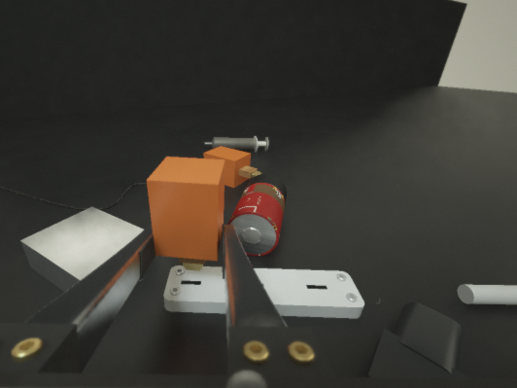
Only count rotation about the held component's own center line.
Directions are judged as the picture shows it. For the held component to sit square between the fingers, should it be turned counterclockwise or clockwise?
Counterclockwise
